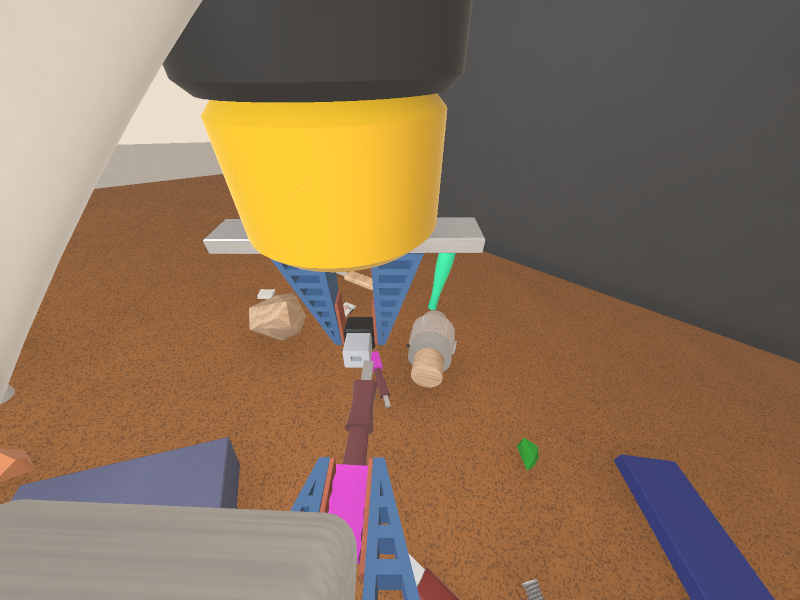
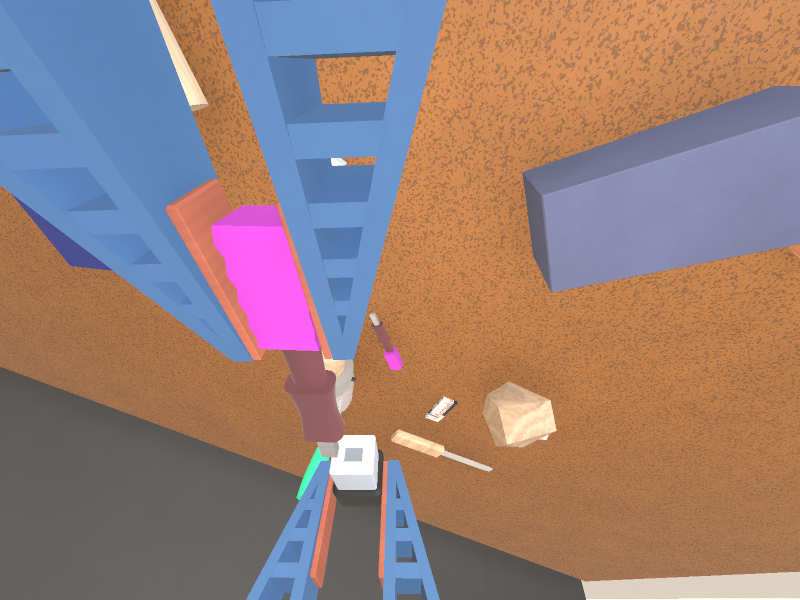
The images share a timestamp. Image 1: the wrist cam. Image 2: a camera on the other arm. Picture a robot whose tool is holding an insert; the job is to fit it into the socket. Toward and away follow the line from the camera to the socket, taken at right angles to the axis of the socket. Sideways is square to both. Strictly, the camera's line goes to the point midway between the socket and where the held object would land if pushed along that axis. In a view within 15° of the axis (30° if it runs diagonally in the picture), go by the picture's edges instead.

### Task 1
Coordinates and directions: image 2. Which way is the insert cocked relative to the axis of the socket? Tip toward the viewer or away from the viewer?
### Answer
Toward
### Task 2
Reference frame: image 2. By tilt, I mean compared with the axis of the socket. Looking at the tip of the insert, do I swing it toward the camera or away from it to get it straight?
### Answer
Away
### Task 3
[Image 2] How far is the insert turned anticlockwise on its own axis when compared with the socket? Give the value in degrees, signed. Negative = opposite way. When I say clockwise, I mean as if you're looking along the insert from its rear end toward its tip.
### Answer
-2
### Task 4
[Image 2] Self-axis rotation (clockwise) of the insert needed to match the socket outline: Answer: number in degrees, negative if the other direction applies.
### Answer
-2
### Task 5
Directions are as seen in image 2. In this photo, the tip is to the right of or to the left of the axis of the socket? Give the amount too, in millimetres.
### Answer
Left, 5.2 mm
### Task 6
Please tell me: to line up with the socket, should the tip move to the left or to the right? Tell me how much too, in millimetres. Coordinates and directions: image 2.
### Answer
Right, 5.2 mm
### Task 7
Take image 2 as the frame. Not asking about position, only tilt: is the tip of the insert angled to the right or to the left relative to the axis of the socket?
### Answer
Left
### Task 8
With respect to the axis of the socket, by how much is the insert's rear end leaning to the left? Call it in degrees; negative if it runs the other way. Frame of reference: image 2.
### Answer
-4
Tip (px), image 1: (368, 362)
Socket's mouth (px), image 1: (356, 359)
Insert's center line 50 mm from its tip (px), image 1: (349, 496)
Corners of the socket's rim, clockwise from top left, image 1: (350, 356), (361, 356), (362, 362), (351, 362)
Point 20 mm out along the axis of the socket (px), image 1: (350, 397)
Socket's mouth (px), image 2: (353, 453)
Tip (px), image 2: (330, 452)
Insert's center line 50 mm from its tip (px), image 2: (287, 300)
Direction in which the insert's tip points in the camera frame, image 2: [0.00, 0.81, 0.59]
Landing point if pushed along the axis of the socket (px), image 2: (332, 455)
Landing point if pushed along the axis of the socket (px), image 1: (369, 358)
